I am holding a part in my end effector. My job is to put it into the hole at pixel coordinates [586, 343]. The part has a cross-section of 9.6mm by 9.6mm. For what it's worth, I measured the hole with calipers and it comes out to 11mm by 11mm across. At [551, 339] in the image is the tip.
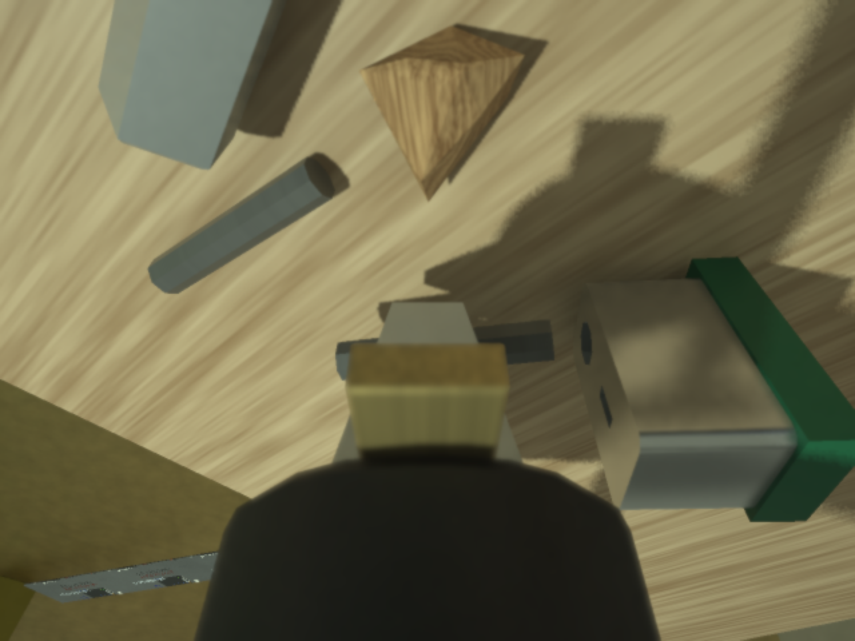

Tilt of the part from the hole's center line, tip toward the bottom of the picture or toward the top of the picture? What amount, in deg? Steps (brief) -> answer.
Tip at [551, 339]
50 mm back along its center line: [350, 359]
If it were straight, that would be at [343, 346]
The difference has a component of 13.3 px toward the bottom of the picture
At about 4.03 px/mm, that's 13.3 / 4.03 = 3.3 mm
Its rear end leans asin(3.3 / 50) = 4° that way, so its tip points toward the top of the picture
So: up, 4 deg

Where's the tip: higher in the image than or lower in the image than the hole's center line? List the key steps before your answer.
Tip at [551, 339], hole at [586, 343]
Gap along the axis ≈ 10.8 mm
Pushed straight in, it lands at [597, 337]
Its miss has a component of 5.4 px toward the top of the picture
Scale that way ≈ 4.05 px/mm
Offset = 5.4 / 4.05 = 1.3 mm
So: higher

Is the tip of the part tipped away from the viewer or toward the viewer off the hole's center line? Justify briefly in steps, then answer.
Tip at [551, 339]
50 mm back along its center line: [350, 359]
If it were straight, that would be at [343, 346]
The difference has a component of 4.9 px away from the viewer
At about 0.88 px/mm, that's 4.9 / 0.88 = 5.6 mm
Its rear end leans asin(5.6 / 50) = 6° that way, so its tip points toward the viewer
So: toward

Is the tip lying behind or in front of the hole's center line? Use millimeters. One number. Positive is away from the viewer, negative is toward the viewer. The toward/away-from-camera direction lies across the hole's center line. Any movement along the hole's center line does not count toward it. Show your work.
Tip at [551, 339], hole at [586, 343]
Gap along the axis ≈ 10.8 mm
Pushed straight in, it lands at [597, 337]
Its miss has a component of 11.9 px toward the viewer
Scale that way ≈ 1.05 px/mm
Offset = 11.9 / 1.05 = 11.3 mm
So: -11.3

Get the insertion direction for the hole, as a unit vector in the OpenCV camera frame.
[1.00, -0.04, -0.06]

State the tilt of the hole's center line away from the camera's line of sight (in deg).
76 deg

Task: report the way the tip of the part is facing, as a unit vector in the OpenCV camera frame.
[0.98, -0.11, -0.17]
